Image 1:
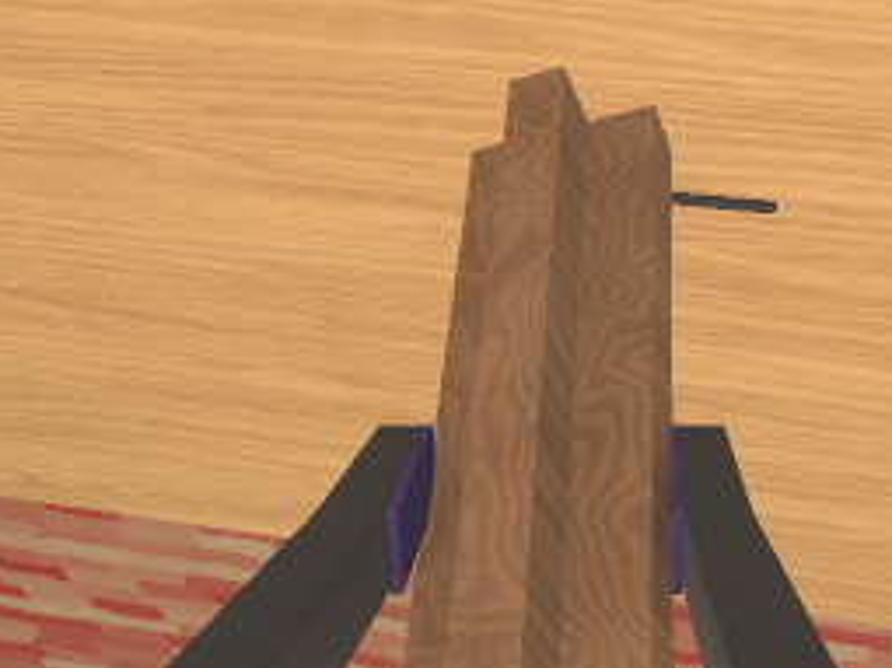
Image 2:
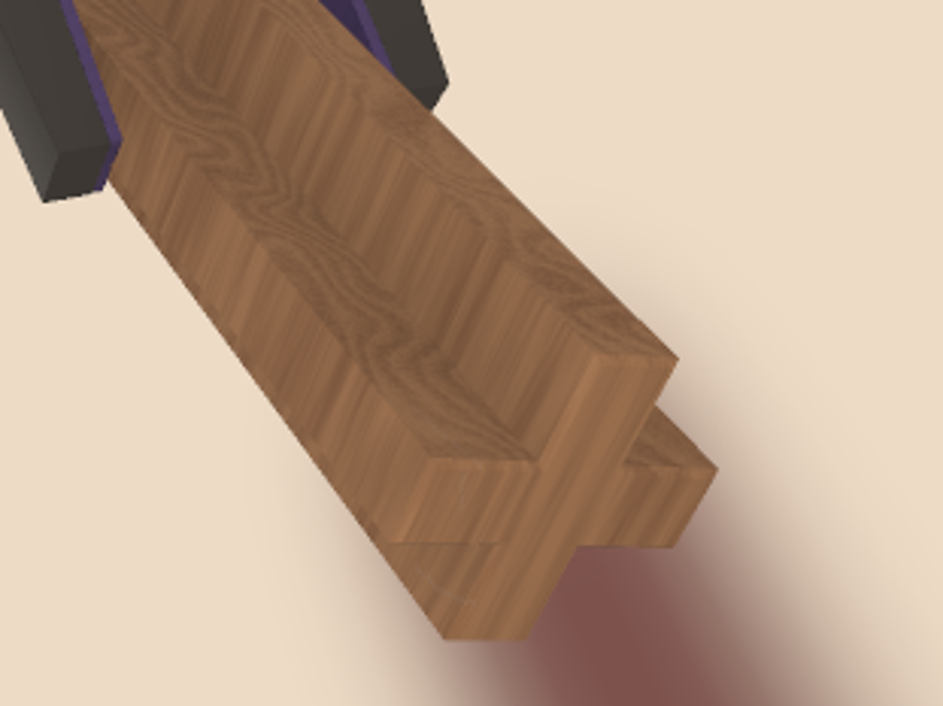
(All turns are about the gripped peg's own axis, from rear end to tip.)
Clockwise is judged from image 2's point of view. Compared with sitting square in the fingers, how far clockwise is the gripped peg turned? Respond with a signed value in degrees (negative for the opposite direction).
17

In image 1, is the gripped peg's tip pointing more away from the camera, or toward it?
Away

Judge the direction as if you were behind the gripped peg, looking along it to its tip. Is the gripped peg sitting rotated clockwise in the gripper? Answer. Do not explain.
No

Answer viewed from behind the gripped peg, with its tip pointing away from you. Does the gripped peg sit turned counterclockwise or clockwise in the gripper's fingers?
Counterclockwise

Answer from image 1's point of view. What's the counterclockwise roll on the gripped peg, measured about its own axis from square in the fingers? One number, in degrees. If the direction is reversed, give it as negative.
17
